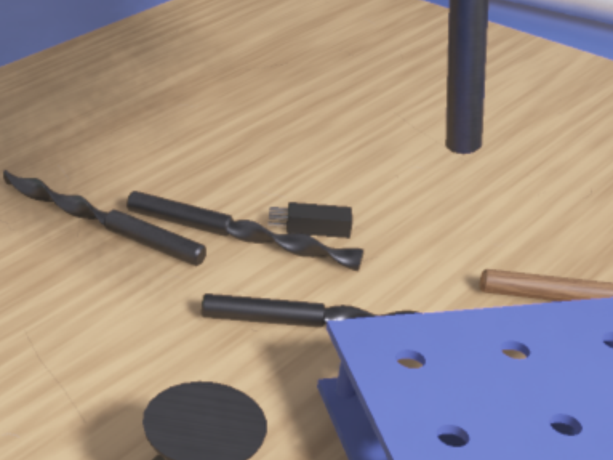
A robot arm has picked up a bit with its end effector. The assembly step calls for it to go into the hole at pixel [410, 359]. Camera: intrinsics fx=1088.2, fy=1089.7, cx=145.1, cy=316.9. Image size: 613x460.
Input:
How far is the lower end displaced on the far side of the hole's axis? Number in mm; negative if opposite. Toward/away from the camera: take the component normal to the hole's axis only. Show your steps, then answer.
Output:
Lower end at [463, 148], hole at [410, 359]
Gap along the axis ≈ 61.2 mm
Pushed straight in, it lands at [408, 391]
Its miss has a component of 32.3 px nearer to the camera
Scale that way ≈ 2.75 px/mm
Offset = 32.3 / 2.75 = 11.7 mm
So: -11.7

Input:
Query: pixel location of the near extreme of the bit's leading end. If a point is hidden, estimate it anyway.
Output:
[462, 154]

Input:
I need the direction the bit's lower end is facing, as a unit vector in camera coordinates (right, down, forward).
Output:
[0.13, 0.83, 0.54]

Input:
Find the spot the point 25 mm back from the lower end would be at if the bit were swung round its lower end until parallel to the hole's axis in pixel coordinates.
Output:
[492, 21]
